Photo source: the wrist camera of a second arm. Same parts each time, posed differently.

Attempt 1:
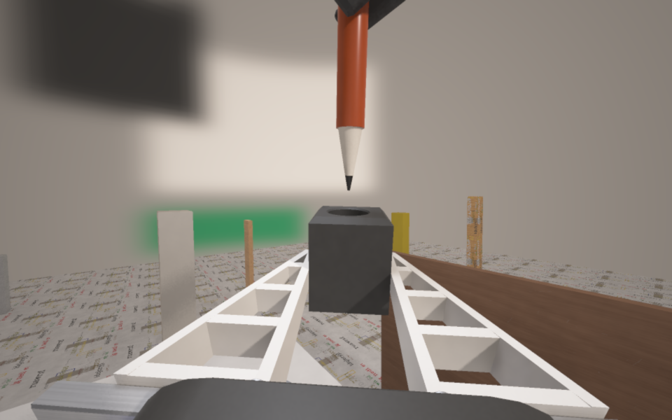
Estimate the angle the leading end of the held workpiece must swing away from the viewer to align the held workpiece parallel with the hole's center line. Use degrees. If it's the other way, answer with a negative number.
0
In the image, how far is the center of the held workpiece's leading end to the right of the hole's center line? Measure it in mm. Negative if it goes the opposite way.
0.0
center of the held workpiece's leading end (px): (348, 190)
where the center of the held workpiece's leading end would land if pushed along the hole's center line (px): (348, 211)
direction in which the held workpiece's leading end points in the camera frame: [-0.02, 0.98, 0.18]

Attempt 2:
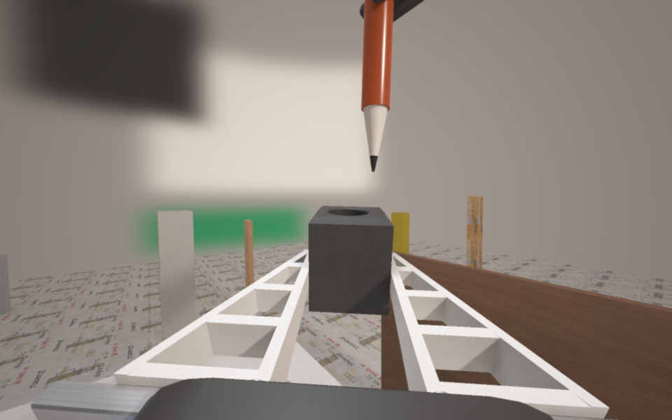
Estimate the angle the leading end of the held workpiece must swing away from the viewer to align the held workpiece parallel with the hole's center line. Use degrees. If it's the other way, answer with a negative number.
8
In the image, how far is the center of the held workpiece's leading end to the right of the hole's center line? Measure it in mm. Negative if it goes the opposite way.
10.5
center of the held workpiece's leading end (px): (373, 171)
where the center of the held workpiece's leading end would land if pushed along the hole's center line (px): (371, 212)
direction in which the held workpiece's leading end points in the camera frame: [-0.03, 1.00, 0.04]

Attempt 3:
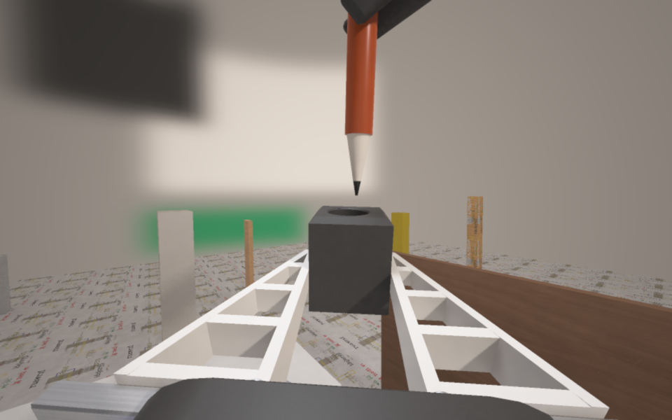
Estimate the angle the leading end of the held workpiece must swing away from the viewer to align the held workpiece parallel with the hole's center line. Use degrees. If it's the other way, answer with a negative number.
0
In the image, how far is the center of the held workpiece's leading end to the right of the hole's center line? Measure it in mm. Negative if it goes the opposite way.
3.6
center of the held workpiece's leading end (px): (356, 195)
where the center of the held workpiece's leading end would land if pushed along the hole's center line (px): (356, 210)
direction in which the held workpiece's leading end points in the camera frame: [-0.02, 0.98, 0.17]

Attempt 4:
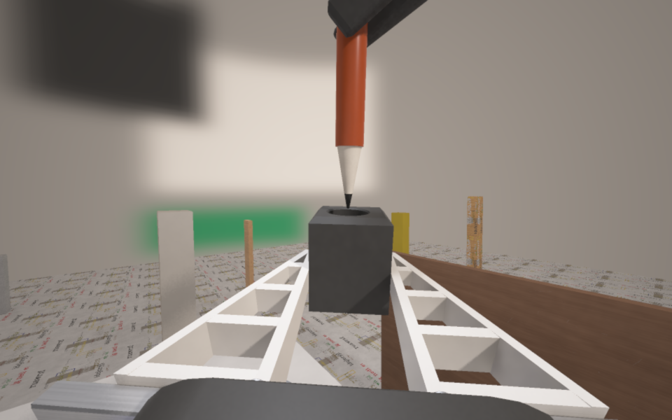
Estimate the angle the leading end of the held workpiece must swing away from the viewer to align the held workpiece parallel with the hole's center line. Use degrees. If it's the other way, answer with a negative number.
0
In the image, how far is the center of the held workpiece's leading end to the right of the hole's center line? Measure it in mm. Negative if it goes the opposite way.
-0.1
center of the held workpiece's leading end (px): (348, 208)
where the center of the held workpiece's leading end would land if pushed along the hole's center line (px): (347, 212)
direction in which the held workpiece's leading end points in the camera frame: [-0.01, 0.98, 0.18]

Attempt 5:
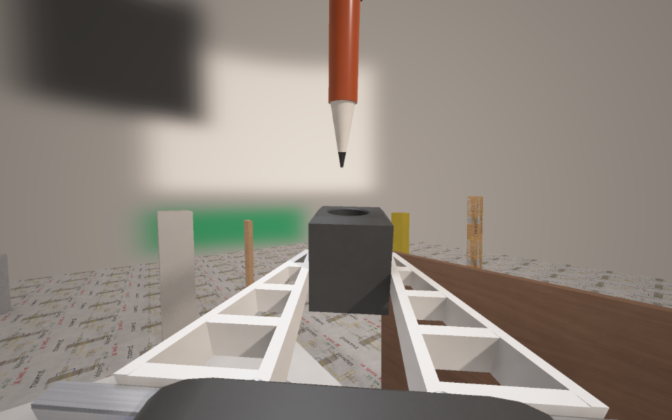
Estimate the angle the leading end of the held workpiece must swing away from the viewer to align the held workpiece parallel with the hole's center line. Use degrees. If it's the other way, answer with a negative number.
-2
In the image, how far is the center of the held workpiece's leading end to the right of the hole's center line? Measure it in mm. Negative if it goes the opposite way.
-3.3
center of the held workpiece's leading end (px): (341, 167)
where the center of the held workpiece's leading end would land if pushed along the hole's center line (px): (340, 211)
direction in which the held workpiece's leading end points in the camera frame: [-0.01, 0.98, 0.21]

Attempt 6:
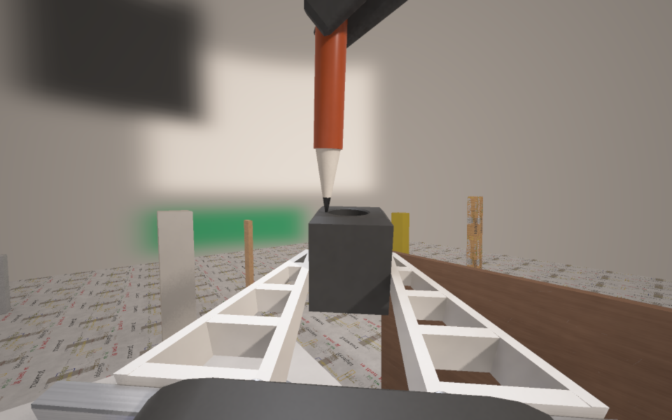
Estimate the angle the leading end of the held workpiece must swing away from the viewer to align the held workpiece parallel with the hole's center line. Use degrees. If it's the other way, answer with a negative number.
0
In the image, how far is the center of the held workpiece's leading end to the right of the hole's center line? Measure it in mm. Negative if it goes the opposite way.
-9.7
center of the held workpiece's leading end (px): (326, 212)
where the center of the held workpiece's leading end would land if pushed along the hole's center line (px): (326, 213)
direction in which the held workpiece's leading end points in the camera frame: [-0.03, 0.98, 0.18]

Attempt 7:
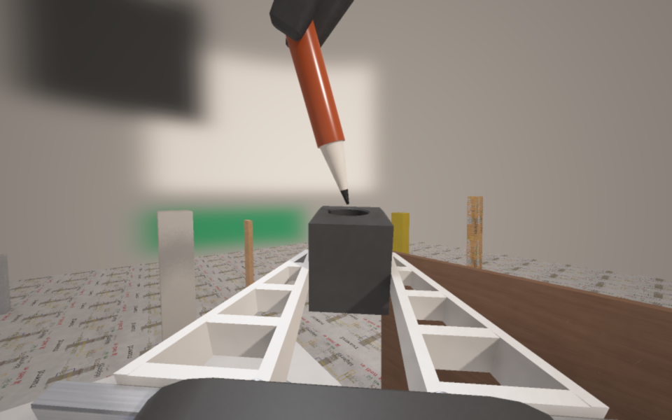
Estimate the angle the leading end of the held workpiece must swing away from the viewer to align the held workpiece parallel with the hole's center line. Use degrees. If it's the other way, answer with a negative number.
2
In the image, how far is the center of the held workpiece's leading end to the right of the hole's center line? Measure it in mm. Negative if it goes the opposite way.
-0.2
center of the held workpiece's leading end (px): (347, 204)
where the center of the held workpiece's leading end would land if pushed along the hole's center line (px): (347, 212)
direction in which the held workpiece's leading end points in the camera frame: [0.27, 0.95, 0.13]

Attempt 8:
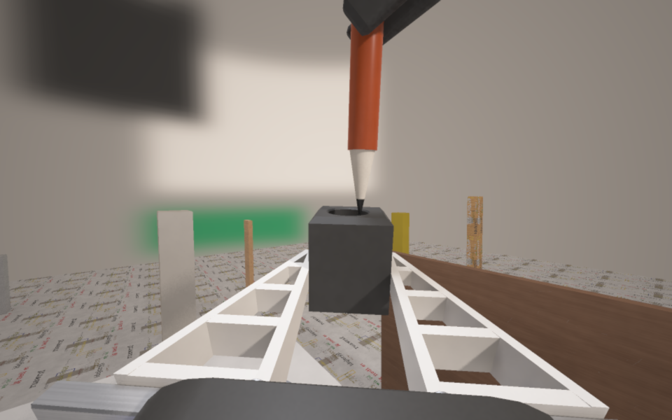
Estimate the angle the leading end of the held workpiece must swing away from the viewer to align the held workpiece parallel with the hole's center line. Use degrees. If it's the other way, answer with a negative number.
0
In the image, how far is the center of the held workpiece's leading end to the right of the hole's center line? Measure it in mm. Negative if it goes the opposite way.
5.2
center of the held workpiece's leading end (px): (359, 213)
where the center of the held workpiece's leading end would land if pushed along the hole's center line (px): (359, 214)
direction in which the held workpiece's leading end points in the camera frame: [-0.02, 0.98, 0.19]
